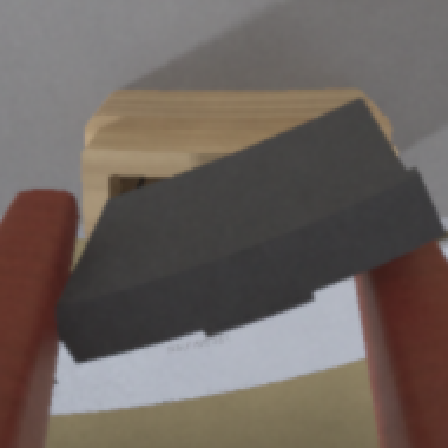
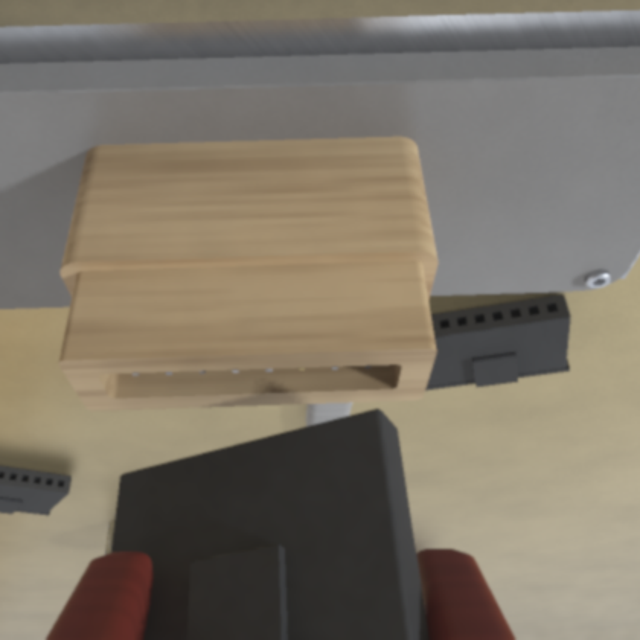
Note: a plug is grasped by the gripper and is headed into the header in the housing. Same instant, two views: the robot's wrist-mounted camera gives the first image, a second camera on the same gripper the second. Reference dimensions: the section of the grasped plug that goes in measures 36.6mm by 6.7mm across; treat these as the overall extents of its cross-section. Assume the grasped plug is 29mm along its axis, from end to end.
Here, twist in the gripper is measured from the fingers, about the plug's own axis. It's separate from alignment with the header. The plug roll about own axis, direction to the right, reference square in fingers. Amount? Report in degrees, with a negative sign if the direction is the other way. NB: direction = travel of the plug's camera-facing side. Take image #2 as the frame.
-24

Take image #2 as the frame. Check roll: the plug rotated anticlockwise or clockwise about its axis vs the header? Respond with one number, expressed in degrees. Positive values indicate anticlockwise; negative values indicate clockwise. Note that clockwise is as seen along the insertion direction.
24

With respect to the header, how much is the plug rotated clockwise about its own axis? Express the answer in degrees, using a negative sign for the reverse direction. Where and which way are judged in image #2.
-24

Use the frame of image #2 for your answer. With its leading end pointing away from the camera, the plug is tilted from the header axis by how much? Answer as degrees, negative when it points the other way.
3

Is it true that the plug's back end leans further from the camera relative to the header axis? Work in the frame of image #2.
No

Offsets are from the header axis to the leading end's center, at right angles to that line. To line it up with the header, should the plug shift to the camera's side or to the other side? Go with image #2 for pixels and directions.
the camera's side

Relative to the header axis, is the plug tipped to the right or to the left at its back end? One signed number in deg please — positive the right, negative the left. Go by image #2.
1

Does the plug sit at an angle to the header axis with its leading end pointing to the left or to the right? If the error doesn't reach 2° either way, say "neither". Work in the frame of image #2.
neither
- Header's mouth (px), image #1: x=240, y=200
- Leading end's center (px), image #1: x=241, y=173
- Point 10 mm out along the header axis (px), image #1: x=241, y=227
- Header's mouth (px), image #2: x=251, y=381
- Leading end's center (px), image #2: x=253, y=451
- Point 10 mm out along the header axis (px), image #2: x=250, y=461
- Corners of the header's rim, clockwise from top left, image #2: x=96, y=374, x=402, y=364, x=396, y=389, x=110, y=398
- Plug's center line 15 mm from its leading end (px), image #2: x=254, y=580
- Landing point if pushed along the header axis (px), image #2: x=254, y=403
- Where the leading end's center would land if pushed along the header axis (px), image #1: x=240, y=159
